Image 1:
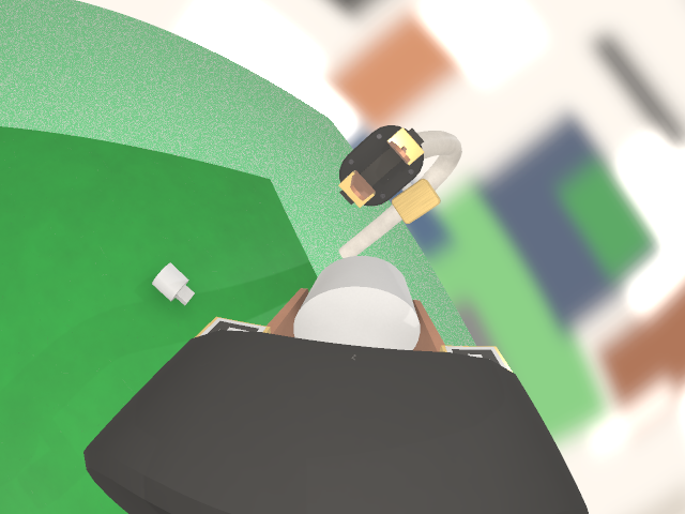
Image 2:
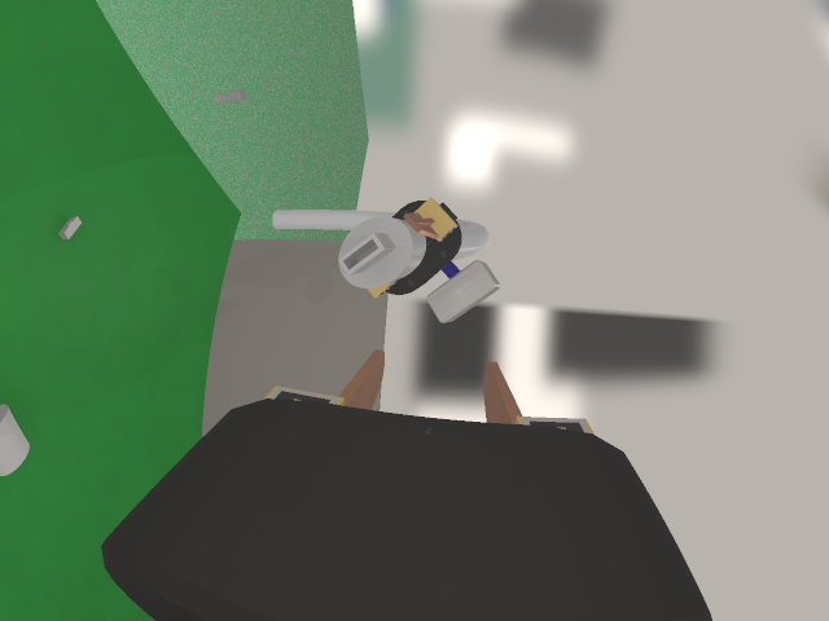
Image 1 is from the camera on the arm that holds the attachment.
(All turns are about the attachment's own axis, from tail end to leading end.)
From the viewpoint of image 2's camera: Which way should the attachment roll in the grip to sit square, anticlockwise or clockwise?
anticlockwise
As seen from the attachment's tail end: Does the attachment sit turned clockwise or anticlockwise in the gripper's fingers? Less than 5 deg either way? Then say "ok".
anticlockwise
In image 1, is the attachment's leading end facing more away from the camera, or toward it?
away
